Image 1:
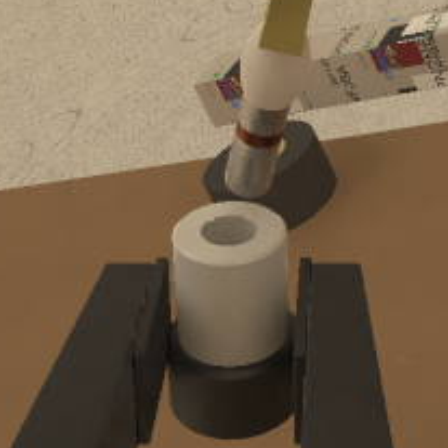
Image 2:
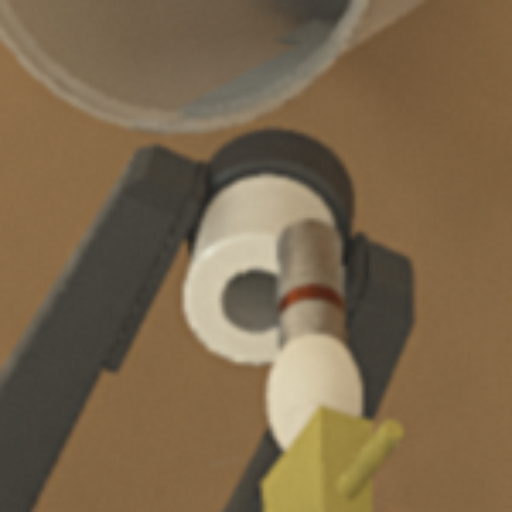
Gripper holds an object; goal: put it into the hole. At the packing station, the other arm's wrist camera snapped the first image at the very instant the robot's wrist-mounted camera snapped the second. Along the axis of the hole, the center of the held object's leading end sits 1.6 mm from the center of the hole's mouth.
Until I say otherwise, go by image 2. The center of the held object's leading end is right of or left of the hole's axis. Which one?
Right
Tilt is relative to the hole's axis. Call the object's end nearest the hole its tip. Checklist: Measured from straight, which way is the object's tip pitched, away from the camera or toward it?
The tip is pitched 18° toward the camera.
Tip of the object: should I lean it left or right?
Right.
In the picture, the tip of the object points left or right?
left
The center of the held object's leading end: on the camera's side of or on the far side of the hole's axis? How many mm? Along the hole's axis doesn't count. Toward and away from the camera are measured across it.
Camera's side, 7.6 mm
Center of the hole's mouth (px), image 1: (229, 229)
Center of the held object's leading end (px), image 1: (247, 181)
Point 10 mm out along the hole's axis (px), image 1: (226, 154)
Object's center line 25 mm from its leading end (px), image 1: (284, 25)
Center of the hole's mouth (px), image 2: (256, 301)
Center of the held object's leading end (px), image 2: (308, 241)
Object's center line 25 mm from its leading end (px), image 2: (316, 450)
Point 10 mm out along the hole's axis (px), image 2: (246, 351)
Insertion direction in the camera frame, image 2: [-0.05, -0.30, 0.95]
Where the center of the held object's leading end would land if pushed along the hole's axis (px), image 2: (309, 234)
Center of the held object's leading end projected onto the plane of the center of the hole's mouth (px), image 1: (247, 192)
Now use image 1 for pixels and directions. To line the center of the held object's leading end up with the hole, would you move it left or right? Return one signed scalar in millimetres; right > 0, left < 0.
-2.4
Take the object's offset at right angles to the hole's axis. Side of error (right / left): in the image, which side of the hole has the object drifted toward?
Right
